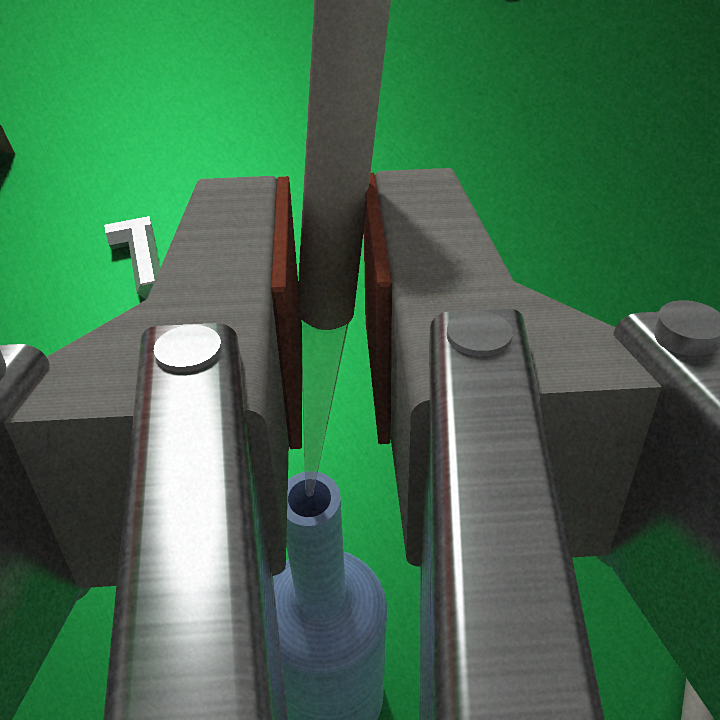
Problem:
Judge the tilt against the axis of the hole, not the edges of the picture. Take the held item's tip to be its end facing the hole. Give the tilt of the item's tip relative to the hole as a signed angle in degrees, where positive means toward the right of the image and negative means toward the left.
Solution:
-7°
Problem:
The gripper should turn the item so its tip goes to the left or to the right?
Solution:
So the tip goes to the right.
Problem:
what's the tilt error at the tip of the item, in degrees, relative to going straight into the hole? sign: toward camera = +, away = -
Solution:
+8°
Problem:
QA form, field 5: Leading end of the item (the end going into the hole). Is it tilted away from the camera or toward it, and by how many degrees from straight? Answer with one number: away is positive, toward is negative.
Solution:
-8°
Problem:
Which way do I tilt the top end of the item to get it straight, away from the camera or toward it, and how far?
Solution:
Toward the camera, 8 degrees
